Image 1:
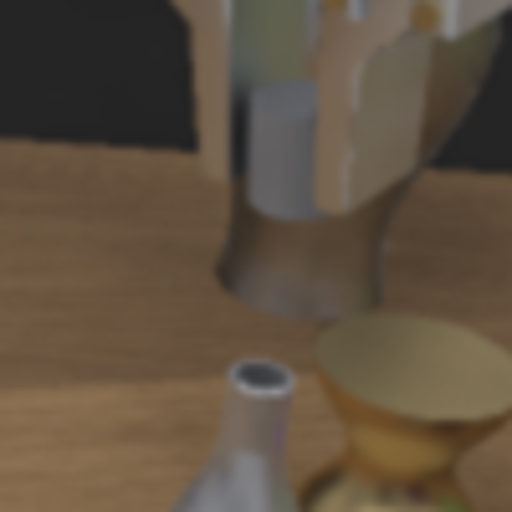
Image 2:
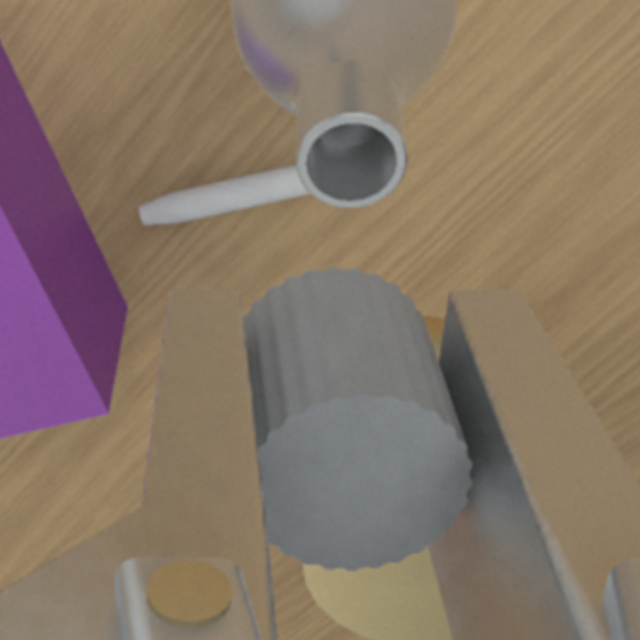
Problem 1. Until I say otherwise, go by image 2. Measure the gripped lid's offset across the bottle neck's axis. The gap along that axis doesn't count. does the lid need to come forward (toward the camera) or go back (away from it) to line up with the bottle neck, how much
back, 3.4 mm

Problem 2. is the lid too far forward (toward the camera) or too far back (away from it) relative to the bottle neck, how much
too far forward, 3.4 mm

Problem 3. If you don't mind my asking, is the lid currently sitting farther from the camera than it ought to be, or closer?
closer

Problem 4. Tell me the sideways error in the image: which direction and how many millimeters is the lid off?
Left, 2.7 mm

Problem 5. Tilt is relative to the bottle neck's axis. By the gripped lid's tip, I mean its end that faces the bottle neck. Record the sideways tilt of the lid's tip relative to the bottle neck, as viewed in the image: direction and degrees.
Left, 6°

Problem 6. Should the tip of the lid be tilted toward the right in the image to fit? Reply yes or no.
yes

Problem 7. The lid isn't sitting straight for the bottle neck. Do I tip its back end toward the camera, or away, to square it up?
Away

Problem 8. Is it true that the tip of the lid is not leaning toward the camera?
Yes
